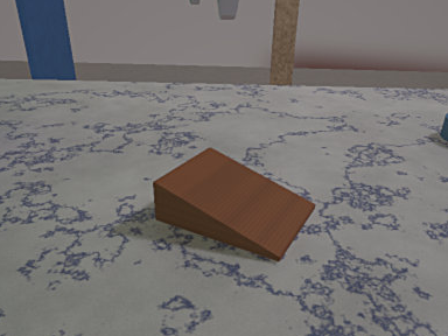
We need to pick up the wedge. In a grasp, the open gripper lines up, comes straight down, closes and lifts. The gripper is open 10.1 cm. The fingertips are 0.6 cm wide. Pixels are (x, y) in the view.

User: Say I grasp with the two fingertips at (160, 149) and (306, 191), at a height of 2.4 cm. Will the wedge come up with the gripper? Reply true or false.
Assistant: false
